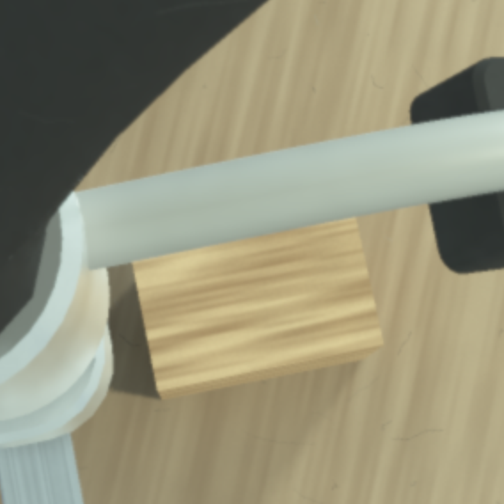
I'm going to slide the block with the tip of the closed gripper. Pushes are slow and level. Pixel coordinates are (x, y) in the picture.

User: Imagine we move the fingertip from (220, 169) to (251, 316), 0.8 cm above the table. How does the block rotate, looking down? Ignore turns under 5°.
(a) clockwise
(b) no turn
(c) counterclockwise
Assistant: b

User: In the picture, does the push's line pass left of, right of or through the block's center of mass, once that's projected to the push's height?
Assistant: Through it

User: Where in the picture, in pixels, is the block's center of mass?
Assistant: (253, 309)

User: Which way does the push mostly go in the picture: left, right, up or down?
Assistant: down
